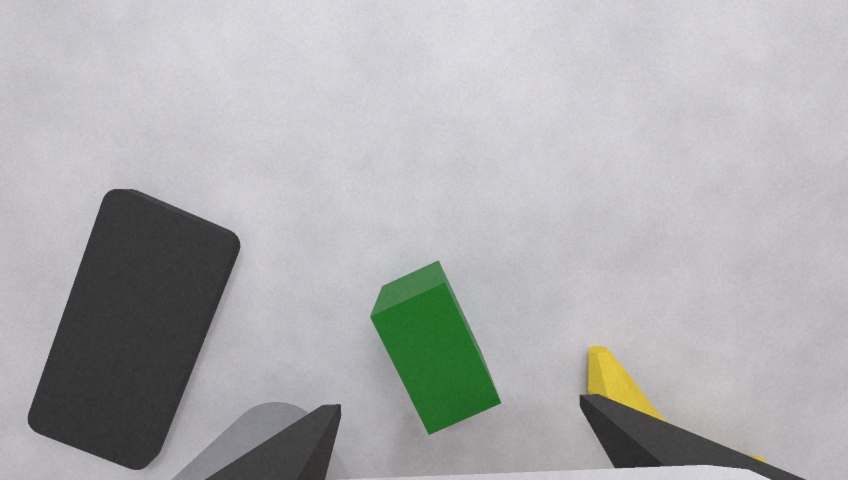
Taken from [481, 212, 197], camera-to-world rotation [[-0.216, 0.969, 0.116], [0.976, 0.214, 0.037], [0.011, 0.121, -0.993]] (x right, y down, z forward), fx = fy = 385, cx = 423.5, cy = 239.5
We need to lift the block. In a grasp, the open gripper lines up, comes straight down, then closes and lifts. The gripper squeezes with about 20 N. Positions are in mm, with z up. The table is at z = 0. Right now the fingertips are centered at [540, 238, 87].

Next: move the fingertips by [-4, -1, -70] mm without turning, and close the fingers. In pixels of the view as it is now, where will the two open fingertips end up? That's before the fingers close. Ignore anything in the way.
[370, 319] and [520, 313]

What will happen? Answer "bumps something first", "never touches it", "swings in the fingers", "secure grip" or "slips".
secure grip

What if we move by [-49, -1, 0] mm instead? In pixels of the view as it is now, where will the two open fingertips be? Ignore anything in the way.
[369, 251] and [620, 242]

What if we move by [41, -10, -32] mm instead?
[311, 453] and [493, 446]

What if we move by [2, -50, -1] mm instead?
[176, 380] and [417, 371]
